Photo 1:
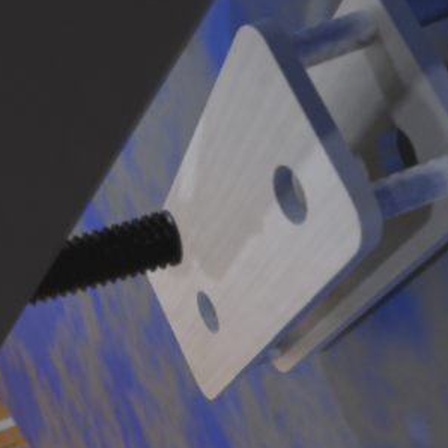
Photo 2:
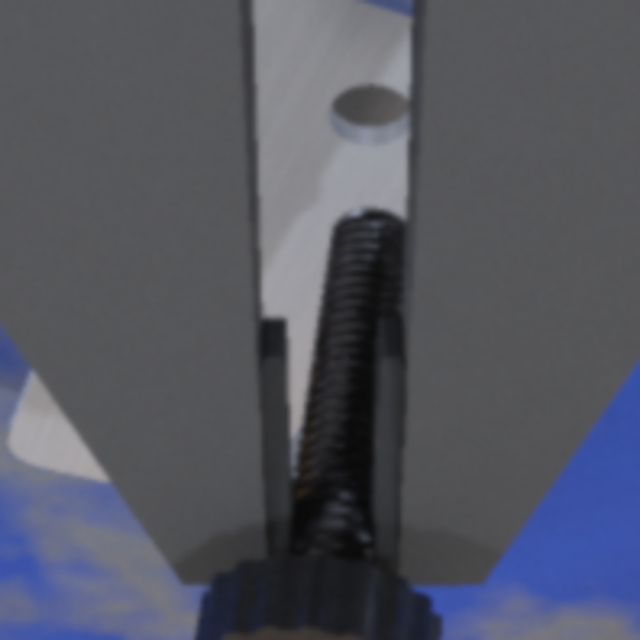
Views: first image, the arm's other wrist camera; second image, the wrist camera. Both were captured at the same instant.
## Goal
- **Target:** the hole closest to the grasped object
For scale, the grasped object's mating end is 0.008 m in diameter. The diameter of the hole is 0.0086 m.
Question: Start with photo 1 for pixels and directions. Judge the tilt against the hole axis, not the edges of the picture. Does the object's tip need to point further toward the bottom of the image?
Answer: No
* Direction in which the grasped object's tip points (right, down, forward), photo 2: [0.11, -0.86, 0.49]
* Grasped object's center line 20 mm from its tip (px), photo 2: (350, 401)

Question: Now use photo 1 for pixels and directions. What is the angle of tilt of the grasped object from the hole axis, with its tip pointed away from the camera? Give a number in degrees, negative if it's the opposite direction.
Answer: -4
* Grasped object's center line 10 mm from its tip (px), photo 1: (101, 257)
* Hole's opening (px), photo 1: (289, 195)
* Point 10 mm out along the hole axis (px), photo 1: (221, 220)
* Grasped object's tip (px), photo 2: (373, 234)
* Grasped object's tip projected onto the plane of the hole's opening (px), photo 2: (373, 111)
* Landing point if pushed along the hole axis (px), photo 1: (291, 193)
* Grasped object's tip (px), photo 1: (173, 236)

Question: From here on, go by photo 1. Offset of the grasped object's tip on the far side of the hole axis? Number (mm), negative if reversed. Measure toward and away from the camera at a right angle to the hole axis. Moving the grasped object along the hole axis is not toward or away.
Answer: -1

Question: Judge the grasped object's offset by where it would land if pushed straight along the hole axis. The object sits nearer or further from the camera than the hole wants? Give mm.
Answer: Nearer, 1 mm.
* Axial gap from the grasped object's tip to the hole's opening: 17 mm
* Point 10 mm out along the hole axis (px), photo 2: (370, 184)
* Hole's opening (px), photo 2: (370, 115)
